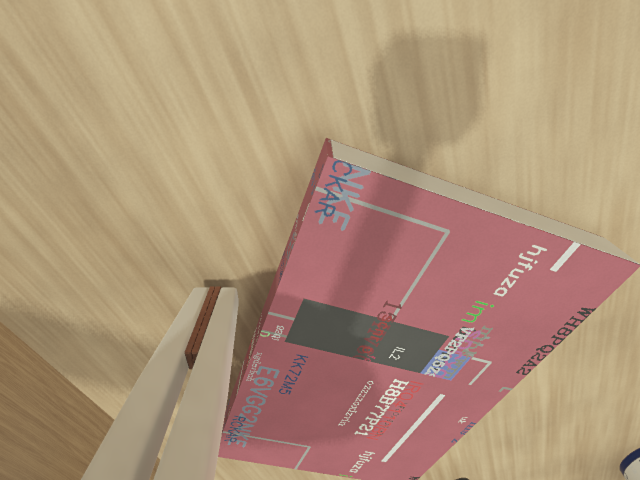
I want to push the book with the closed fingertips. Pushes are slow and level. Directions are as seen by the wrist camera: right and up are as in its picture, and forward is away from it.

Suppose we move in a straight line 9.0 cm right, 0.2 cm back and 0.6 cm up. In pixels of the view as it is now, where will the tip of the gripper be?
(409, 281)

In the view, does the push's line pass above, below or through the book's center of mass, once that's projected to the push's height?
Above it

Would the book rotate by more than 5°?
Yes

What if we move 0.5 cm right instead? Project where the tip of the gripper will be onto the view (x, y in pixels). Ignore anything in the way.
(227, 293)

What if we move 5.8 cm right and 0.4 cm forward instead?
(340, 292)
